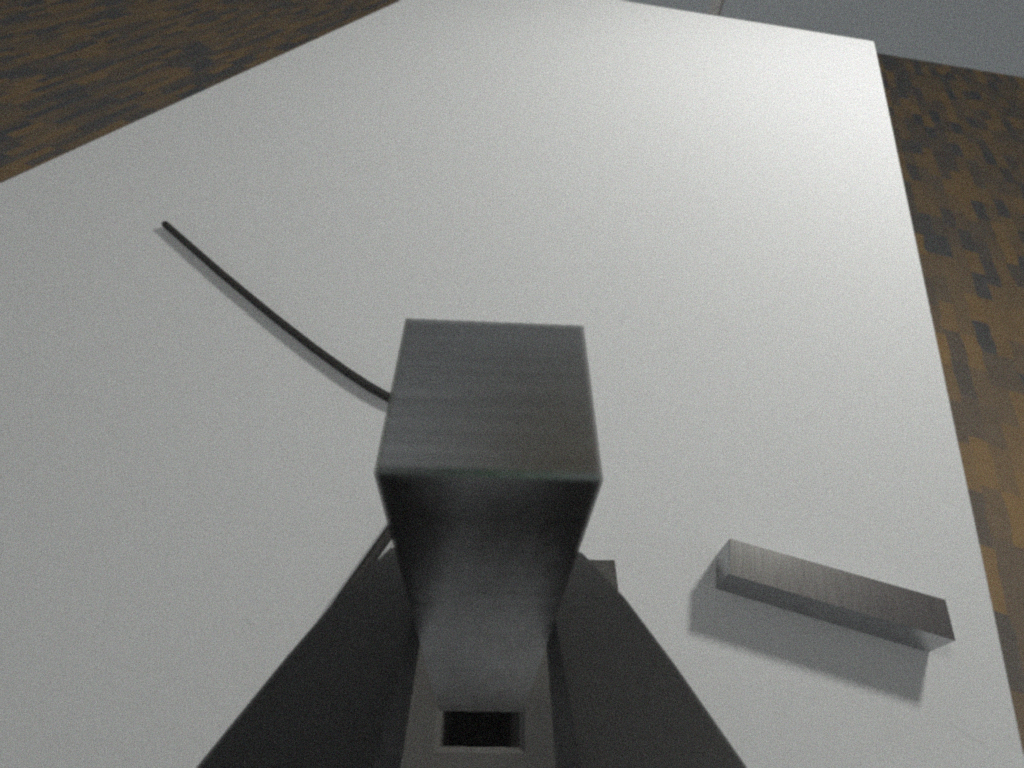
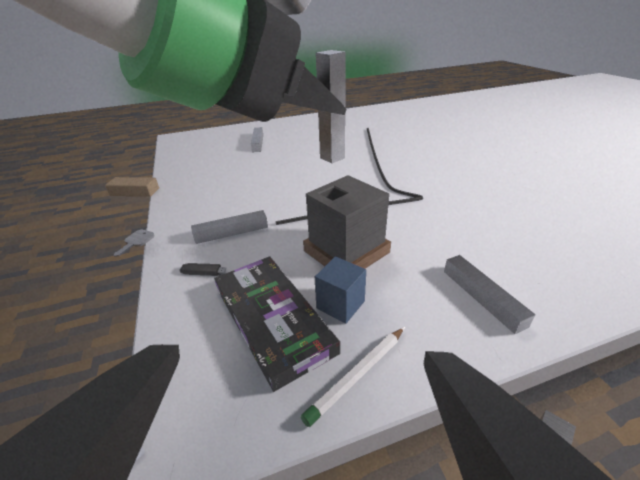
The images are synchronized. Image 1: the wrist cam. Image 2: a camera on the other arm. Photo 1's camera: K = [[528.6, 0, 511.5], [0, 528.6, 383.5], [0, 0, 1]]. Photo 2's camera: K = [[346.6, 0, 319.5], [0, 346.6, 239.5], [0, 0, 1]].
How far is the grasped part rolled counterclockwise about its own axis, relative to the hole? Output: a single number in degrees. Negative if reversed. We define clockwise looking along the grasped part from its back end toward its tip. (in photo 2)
0
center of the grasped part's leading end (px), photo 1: (482, 665)
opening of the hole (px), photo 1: (481, 700)
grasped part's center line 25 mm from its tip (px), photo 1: (484, 626)
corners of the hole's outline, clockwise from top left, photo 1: (446, 657), (519, 658), (519, 746), (439, 745)
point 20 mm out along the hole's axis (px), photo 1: (482, 681)
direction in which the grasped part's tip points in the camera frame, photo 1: [-0.05, 0.66, 0.75]
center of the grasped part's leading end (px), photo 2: (332, 158)
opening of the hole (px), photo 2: (333, 192)
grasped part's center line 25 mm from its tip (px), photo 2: (331, 131)
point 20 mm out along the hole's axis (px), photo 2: (333, 174)
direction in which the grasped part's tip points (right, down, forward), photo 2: [0.04, 0.81, 0.59]
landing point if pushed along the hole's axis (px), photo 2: (333, 192)
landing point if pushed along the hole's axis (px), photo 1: (481, 701)
